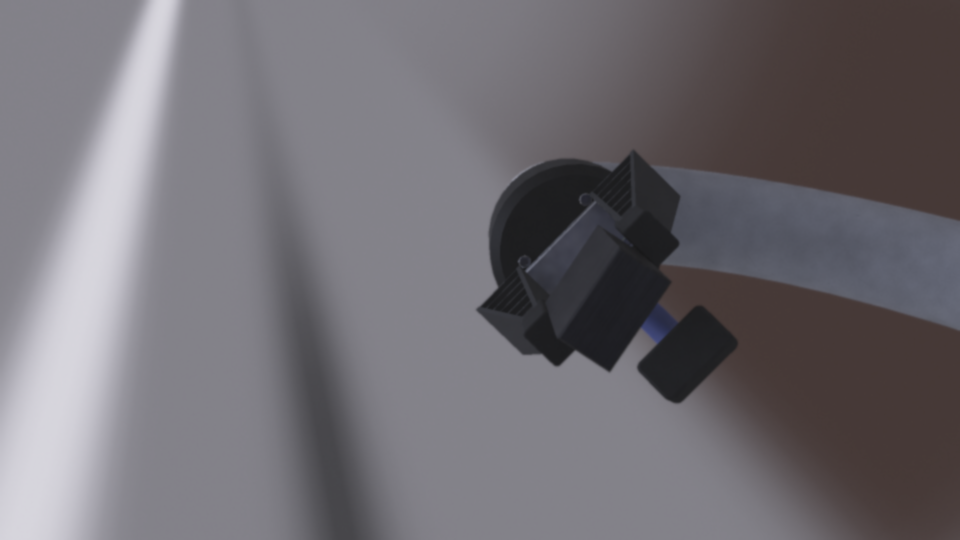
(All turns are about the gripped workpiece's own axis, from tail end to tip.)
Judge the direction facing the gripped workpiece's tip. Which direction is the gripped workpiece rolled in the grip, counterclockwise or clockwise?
counterclockwise
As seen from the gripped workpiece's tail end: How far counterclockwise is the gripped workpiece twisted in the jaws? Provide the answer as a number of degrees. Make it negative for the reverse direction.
-11
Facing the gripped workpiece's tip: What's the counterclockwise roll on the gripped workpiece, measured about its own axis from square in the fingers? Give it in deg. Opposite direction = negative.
11
